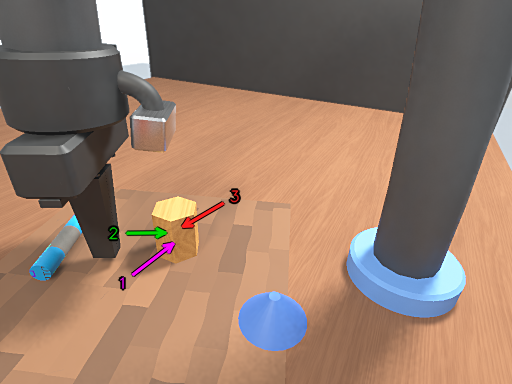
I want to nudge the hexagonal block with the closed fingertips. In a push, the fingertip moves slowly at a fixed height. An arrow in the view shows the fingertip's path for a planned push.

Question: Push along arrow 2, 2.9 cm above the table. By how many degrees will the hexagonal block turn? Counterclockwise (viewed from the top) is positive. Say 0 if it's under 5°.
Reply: 22
